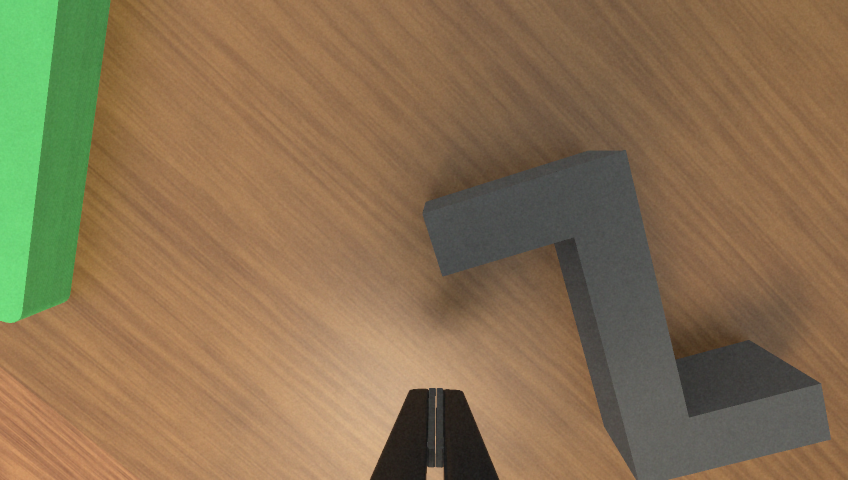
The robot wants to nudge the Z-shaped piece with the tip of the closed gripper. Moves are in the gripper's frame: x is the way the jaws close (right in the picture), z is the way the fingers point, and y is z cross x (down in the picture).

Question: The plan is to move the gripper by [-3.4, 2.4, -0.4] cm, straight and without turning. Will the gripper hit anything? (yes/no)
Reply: no

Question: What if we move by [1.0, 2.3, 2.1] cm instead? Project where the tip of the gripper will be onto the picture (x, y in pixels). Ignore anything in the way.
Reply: [462, 409]

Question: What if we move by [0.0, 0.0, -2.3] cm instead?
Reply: [435, 455]

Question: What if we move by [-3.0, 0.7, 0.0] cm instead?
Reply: [342, 412]

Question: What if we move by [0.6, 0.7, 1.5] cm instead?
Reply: [452, 384]

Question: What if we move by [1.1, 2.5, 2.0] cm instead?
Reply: [465, 414]
